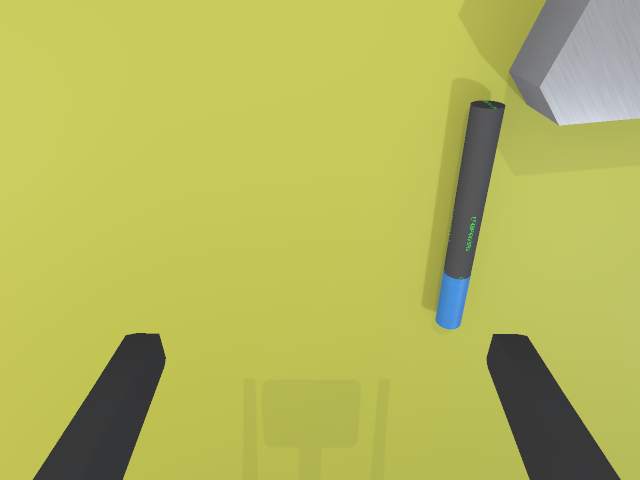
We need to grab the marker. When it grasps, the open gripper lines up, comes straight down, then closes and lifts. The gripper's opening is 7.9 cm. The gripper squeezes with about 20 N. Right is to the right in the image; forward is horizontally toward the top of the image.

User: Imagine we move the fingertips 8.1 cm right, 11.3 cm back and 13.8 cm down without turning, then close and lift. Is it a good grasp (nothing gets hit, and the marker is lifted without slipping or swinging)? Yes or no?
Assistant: Yes

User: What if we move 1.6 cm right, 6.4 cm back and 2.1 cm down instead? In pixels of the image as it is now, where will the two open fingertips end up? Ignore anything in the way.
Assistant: (260, 431) and (479, 432)

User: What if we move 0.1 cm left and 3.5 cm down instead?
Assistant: (194, 263) and (448, 263)

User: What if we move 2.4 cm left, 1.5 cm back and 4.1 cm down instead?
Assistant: (139, 287) and (370, 288)

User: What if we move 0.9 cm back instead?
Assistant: (169, 372) and (481, 373)
